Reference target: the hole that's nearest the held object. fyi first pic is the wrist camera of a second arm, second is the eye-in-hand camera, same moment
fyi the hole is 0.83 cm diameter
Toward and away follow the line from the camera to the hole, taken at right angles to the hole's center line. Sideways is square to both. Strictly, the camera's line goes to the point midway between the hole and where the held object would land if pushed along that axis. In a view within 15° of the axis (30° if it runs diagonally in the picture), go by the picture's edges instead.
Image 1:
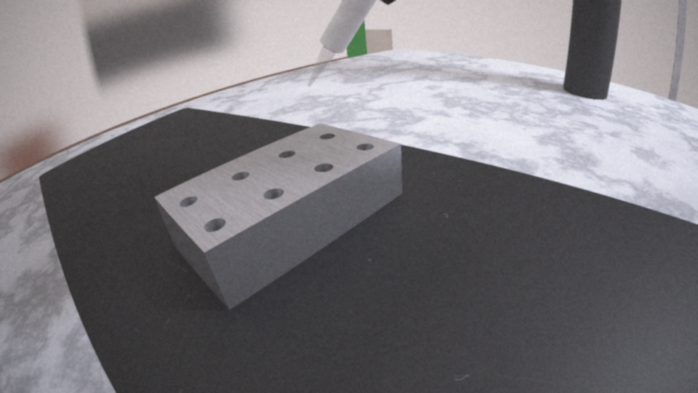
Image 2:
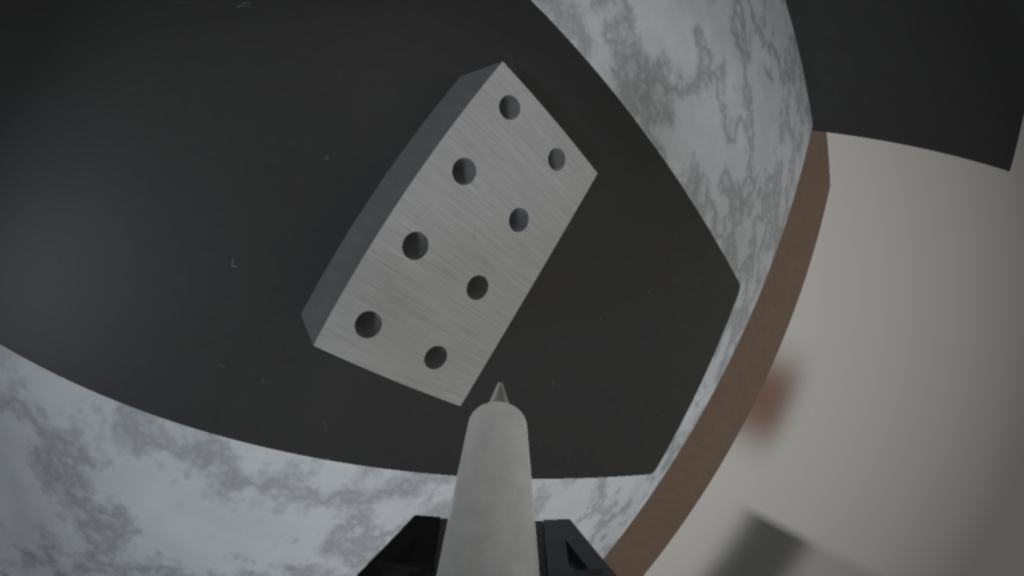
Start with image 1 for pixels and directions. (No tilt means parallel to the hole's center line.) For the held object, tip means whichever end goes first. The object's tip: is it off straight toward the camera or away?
Away, by 20.6°.

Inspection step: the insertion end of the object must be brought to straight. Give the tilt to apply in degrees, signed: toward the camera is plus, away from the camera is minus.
20.6°

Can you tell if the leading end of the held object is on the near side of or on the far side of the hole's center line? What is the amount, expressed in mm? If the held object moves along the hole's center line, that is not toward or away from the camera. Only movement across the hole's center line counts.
near side, 1 mm

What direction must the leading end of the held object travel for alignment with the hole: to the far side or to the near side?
far side

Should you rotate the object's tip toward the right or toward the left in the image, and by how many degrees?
Toward the right, 32.1°

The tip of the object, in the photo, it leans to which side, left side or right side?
left
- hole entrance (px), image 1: x=327, y=136
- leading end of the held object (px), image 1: x=308, y=86
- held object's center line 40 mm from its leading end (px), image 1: x=348, y=17
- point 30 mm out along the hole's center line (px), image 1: x=320, y=80
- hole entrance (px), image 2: x=435, y=357
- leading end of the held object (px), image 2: x=500, y=384
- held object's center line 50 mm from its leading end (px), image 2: x=492, y=502
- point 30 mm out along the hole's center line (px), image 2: x=486, y=402
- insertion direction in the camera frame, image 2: [-0.59, -0.26, 0.76]
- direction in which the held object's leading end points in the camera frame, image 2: [0.00, -0.14, 0.99]
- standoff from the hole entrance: 28 mm
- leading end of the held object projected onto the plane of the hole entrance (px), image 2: x=451, y=346
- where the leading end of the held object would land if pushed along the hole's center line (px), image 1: x=315, y=138
